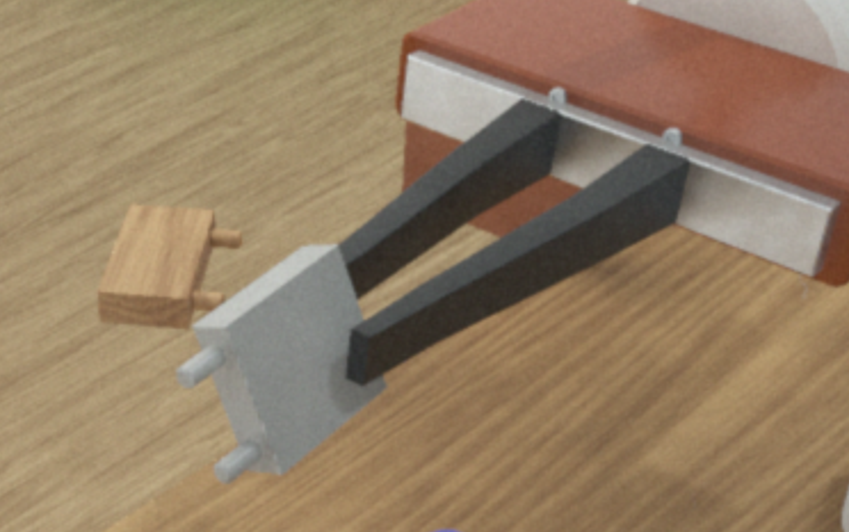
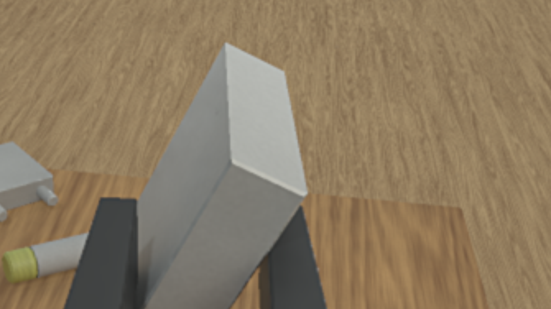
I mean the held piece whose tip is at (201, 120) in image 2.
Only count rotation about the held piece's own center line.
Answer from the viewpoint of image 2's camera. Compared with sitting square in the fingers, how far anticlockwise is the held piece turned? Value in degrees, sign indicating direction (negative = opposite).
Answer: -25
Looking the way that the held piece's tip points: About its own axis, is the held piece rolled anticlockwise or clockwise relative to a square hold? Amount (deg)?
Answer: 25 degrees clockwise
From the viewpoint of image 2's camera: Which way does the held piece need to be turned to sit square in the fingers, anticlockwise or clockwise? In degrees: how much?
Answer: 25 degrees anticlockwise
